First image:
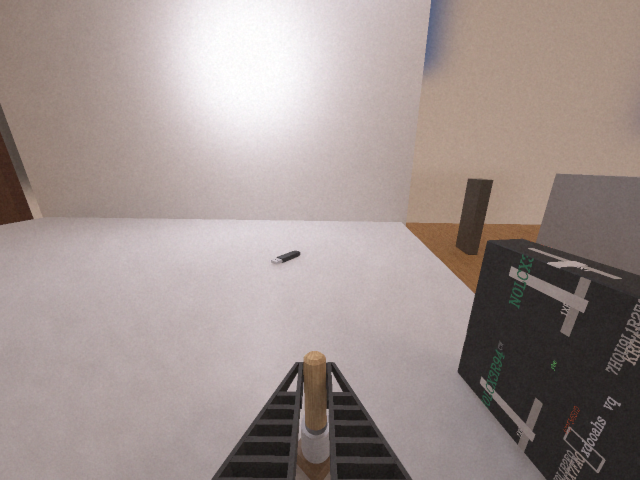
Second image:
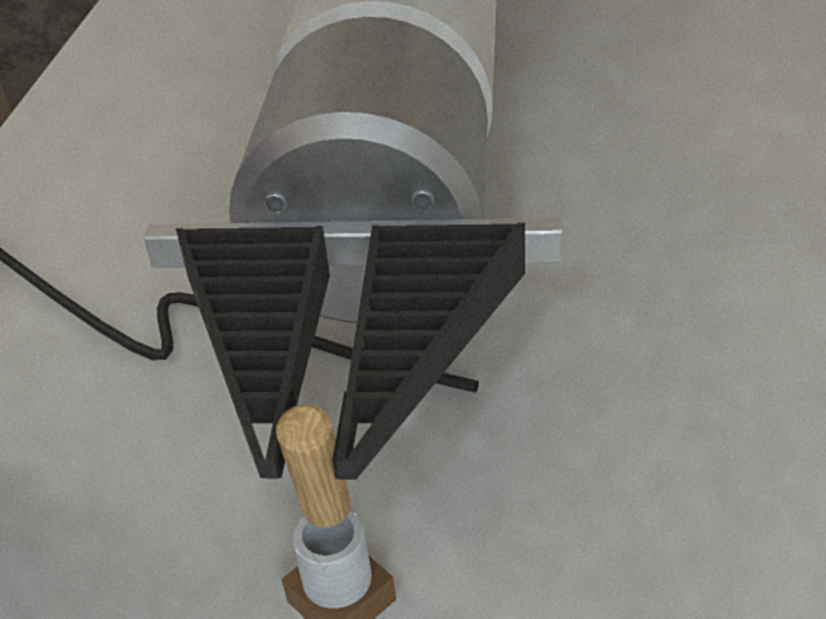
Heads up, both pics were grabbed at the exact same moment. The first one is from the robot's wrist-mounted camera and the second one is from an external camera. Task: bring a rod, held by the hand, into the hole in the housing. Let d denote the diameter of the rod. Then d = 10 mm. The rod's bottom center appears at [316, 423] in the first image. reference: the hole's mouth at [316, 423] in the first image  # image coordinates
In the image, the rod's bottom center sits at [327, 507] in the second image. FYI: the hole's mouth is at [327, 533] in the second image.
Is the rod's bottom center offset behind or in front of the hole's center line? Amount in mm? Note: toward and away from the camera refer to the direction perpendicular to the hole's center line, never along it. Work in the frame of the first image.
In front, 3 mm
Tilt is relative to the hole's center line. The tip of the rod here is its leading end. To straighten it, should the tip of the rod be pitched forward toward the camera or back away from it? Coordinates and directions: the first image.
The tip should be pitched back away from the camera.
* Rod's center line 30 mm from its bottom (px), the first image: [314, 362]
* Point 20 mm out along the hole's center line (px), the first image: [315, 391]
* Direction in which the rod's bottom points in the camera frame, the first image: [0.02, 0.99, 0.13]
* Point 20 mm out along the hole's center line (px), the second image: [315, 471]
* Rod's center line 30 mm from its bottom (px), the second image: [305, 434]
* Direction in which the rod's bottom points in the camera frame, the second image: [0.07, 0.59, 0.80]
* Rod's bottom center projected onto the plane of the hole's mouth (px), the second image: [329, 520]
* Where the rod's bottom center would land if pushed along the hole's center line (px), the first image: [316, 430]
